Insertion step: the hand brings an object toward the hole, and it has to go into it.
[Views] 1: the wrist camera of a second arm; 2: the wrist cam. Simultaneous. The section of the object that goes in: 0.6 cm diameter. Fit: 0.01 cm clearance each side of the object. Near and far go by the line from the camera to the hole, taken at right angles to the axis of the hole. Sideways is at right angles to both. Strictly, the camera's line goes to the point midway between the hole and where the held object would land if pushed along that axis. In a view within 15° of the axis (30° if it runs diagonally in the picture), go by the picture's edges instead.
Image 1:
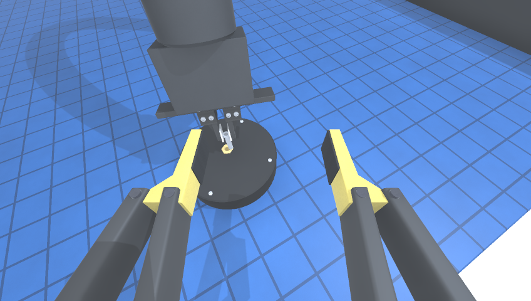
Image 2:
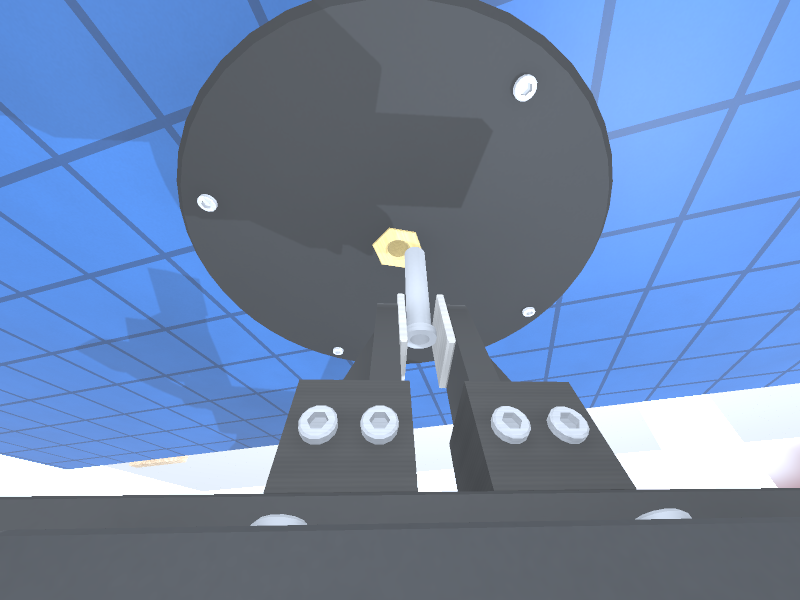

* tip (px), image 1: [230, 147]
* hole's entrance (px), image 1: [227, 148]
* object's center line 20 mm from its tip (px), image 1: [227, 139]
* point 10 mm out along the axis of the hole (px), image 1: [225, 144]
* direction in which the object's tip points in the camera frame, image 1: [0.03, 0.50, 0.86]
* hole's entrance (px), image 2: [398, 250]
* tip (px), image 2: [414, 254]
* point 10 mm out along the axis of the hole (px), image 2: [398, 272]
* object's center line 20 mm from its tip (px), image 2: [417, 306]
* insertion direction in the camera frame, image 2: [-0.02, -0.74, 0.67]
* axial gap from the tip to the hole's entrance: 1.3 mm
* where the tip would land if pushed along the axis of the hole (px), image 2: [414, 251]
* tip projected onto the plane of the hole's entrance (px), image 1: [231, 148]
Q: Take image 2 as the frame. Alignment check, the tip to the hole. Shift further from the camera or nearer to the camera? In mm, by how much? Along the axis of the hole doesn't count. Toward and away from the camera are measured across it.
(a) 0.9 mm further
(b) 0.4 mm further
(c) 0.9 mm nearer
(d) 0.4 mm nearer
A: c
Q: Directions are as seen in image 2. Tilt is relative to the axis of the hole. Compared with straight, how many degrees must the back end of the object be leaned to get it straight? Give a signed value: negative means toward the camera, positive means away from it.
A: -2°
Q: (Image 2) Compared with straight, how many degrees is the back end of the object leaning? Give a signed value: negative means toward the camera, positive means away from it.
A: +2°
